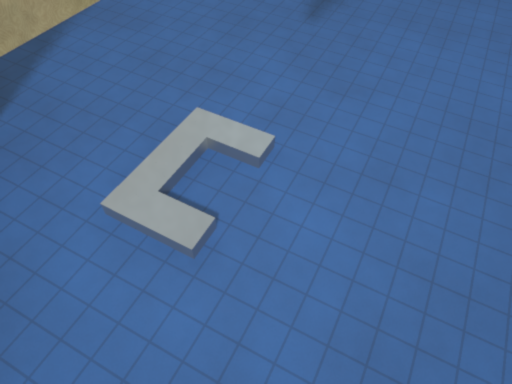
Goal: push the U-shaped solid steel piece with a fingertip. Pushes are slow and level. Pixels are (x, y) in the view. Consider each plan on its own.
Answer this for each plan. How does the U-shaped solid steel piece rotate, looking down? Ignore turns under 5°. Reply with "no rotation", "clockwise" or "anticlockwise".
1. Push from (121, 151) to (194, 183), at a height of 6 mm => anticlockwise
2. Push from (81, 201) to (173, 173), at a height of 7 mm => anticlockwise
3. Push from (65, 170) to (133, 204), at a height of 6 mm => anticlockwise
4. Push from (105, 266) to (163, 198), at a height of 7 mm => no rotation
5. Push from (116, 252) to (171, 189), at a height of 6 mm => no rotation
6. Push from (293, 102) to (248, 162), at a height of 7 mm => clockwise
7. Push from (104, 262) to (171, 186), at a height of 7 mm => no rotation
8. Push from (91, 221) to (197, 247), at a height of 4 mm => anticlockwise
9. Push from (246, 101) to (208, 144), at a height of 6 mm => no rotation
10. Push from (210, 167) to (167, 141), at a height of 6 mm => anticlockwise
